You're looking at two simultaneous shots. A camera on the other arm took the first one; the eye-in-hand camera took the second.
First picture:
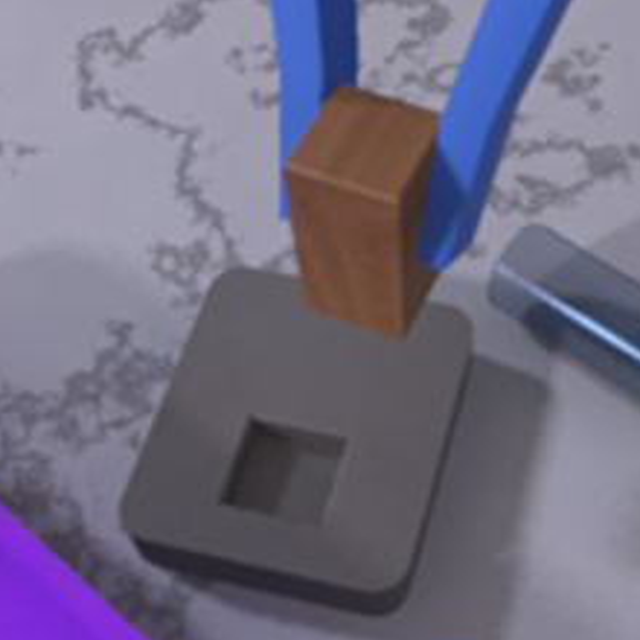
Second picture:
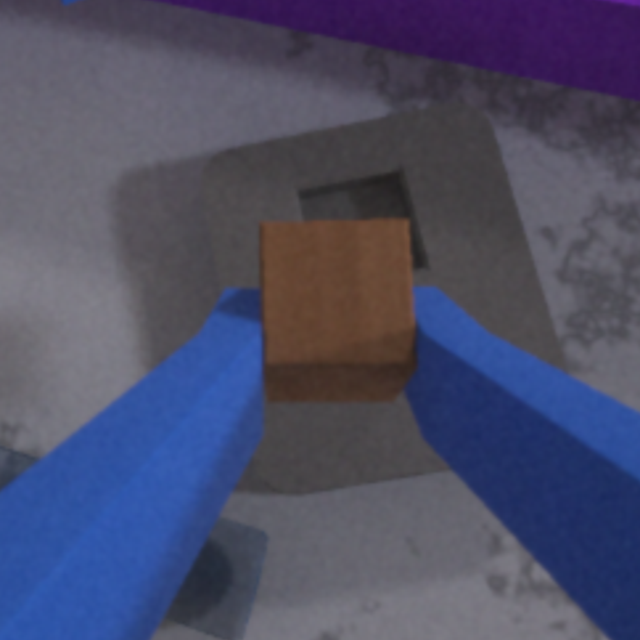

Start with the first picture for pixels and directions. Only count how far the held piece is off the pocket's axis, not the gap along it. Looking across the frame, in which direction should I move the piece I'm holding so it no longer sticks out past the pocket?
To the left.

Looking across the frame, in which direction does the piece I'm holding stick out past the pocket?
To the right.

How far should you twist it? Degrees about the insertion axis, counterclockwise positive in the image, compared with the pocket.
+10

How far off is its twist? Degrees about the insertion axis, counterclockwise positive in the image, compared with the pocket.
-10

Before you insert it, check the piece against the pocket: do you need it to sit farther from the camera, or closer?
Closer

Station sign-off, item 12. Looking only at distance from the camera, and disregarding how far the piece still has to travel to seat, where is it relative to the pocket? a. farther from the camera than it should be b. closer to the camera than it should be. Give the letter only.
a

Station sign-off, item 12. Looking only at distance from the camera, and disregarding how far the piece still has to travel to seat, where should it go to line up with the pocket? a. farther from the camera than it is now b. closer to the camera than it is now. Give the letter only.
b
